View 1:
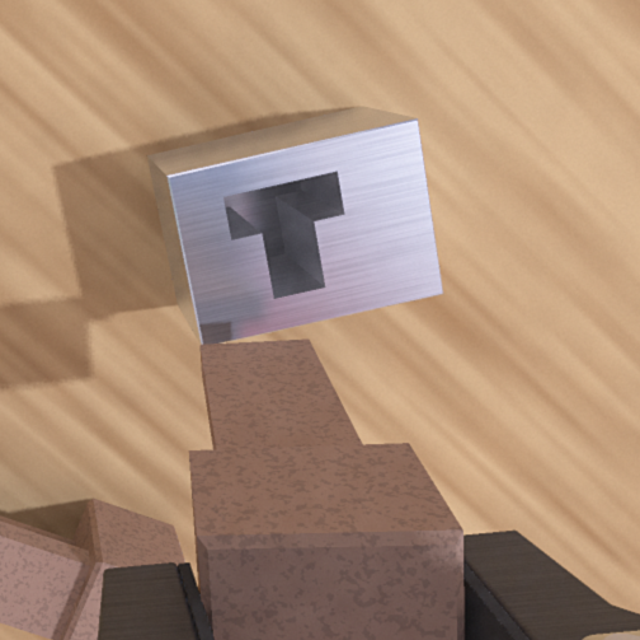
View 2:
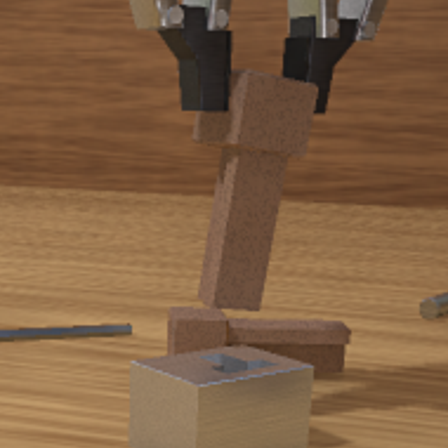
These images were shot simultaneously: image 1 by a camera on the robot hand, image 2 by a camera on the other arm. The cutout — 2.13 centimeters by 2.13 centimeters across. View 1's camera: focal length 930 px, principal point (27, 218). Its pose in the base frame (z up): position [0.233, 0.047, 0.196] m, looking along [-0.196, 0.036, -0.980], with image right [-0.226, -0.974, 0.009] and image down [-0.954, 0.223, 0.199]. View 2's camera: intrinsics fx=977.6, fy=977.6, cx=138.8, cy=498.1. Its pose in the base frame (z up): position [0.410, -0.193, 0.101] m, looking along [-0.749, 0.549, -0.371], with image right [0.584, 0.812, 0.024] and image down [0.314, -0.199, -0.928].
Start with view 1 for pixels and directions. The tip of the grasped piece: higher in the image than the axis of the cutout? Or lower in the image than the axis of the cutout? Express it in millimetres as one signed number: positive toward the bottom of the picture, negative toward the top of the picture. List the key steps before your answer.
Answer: Tip at (256, 392), cutout at (290, 239)
Gap along the axis ≈ 13.1 mm
Pushed straight in, it lands at (239, 365)
Its miss has a component of 126.6 px toward the bottom of the picture
Scale that way ≈ 5.13 px/mm
Offset = 126.6 / 5.13 = 24.7 mm
=> 24.7
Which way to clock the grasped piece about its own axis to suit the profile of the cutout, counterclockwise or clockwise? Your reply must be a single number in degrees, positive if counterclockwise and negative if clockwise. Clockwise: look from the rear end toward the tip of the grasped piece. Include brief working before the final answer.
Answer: Across its tip, its midline runs from (203, 394) to (311, 389)
Matched to the cutout, that would run from (203, 400) to (310, 383)
So it's rolled about 7° clockwise
=> 7
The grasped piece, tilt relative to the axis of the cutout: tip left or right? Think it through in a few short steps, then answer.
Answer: Tip at (256, 392)
50 mm back along its center line: (301, 545)
If it were straight, that would be at (357, 546)
The difference has a component of 54.2 px left
At about 8.02 px/mm, that's 54.2 / 8.02 = 6.8 mm
Its rear end leans asin(6.8 / 50) = 8° that way, so its tip points right
=> right
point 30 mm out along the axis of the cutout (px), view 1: (345, 282)
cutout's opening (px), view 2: (230, 361)
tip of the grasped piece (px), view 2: (220, 304)
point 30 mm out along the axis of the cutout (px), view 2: (236, 264)
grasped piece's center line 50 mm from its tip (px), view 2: (248, 146)
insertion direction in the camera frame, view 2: [-0.02, 0.93, 0.37]
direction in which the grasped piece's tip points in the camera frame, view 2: [-0.15, 0.94, 0.31]
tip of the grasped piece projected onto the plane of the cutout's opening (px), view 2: (218, 343)
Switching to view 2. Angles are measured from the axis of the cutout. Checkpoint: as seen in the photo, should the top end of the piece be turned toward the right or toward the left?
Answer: left
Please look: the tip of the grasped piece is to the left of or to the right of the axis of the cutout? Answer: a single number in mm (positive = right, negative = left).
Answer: -4.3
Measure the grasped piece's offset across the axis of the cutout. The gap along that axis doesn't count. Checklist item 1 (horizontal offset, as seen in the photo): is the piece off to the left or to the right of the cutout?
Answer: Left
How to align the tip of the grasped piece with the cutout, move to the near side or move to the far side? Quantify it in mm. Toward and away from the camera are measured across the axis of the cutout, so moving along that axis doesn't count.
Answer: near side, 25.7 mm
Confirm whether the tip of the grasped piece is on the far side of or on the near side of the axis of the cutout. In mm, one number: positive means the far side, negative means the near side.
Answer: 25.7
